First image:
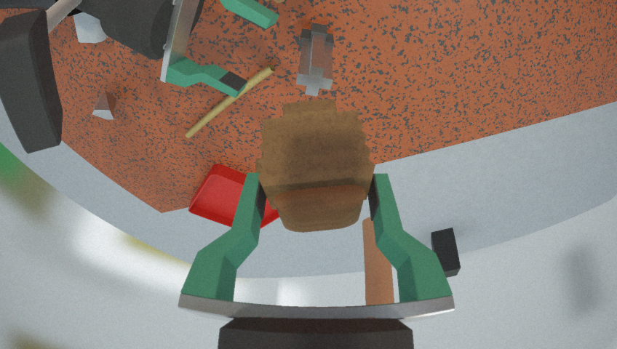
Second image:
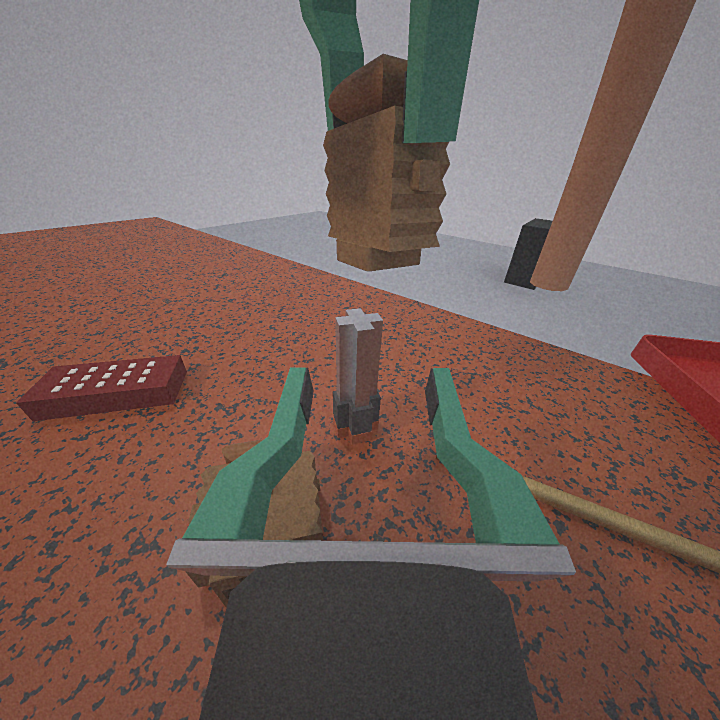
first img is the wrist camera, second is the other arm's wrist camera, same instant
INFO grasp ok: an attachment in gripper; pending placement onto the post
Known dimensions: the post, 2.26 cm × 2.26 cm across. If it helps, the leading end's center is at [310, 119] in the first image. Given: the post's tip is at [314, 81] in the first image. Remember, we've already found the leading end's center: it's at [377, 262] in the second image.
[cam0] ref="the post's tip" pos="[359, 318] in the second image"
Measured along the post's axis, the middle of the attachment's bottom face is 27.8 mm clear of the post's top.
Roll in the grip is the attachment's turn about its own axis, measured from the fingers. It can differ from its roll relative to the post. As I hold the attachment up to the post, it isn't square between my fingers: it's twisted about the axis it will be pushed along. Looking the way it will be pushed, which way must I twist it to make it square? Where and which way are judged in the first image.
Clockwise
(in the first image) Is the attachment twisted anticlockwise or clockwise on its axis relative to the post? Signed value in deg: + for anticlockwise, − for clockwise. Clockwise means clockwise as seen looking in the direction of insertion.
14
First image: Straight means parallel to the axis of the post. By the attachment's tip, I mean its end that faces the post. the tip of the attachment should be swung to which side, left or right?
right
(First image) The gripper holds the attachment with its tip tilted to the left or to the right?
The tip is tilted to the left.
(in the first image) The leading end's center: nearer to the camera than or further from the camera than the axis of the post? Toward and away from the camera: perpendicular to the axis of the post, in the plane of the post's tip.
further
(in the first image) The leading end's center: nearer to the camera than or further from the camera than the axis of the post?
further
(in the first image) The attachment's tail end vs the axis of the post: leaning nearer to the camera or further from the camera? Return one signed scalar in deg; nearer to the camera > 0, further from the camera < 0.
-1
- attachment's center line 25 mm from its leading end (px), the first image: [314, 152]
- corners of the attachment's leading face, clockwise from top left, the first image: [282, 103], [334, 98], [334, 133], [289, 138]
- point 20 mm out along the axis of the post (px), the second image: [360, 280]
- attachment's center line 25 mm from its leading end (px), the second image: [379, 199]
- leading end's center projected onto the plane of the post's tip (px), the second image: [373, 317]
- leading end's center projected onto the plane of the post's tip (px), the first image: [311, 91]
